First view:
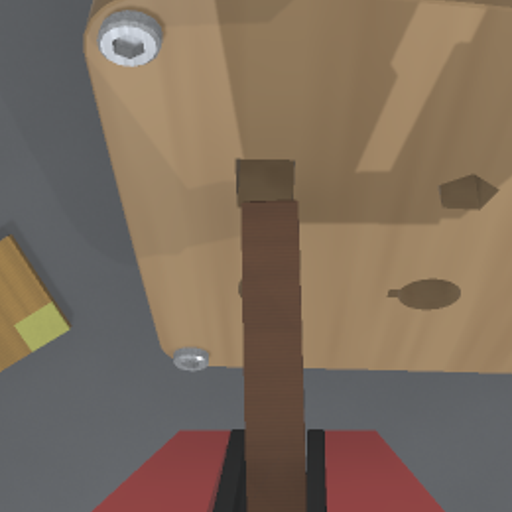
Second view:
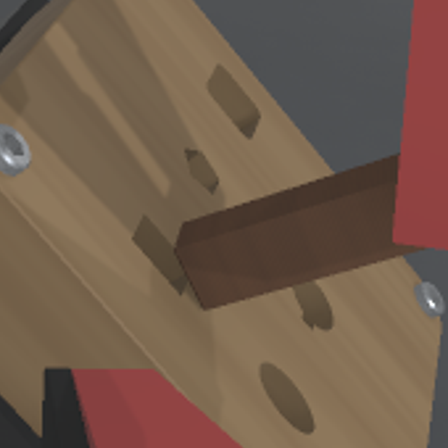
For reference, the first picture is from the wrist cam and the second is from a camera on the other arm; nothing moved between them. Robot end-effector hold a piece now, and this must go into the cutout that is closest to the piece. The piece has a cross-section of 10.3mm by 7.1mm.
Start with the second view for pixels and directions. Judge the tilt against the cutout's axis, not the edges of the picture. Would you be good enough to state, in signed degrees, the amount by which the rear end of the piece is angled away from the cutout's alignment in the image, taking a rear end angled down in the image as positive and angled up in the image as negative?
+14°
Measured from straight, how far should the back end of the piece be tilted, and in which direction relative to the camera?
7°, toward the camera
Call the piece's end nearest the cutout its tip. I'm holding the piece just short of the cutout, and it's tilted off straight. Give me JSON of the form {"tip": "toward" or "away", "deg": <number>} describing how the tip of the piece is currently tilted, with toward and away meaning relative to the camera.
{"tip": "toward", "deg": 7}
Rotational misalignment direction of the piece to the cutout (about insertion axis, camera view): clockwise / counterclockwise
counterclockwise
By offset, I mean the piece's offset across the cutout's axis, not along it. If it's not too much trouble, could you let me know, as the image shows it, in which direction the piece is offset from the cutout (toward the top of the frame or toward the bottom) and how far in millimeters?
Toward the bottom of the frame, 3.6 mm
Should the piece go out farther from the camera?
No
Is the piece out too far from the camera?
Yes
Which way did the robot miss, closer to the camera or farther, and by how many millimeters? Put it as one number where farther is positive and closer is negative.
+2.1 mm
